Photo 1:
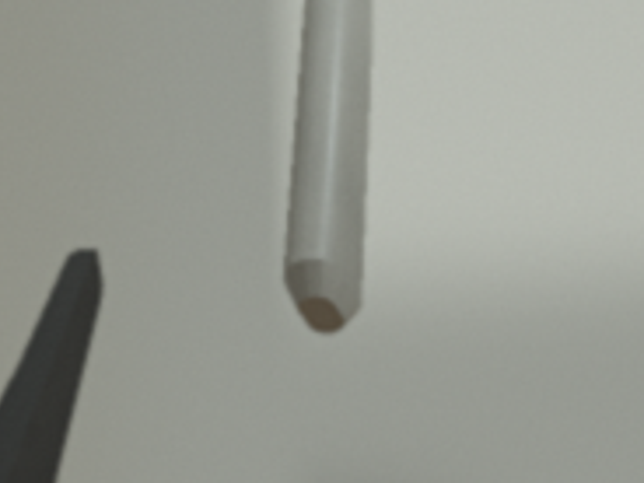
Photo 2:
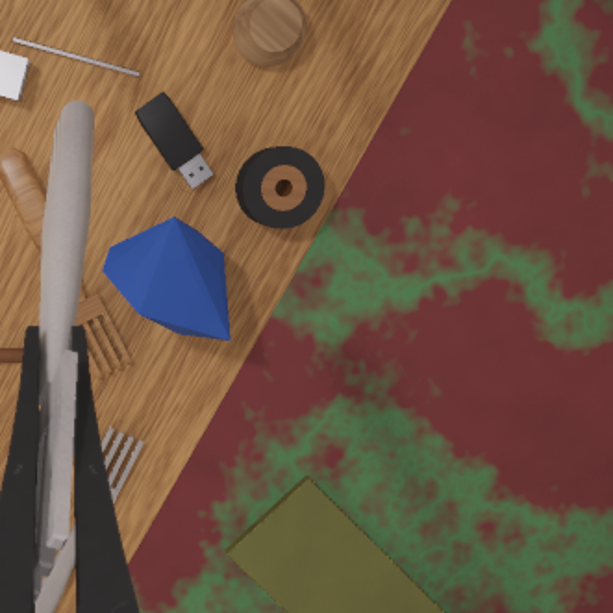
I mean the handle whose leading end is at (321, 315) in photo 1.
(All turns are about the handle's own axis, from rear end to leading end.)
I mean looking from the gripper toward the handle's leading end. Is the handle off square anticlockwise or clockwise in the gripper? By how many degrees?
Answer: clockwise, 19°

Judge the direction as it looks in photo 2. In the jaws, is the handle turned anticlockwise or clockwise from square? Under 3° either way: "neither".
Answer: clockwise
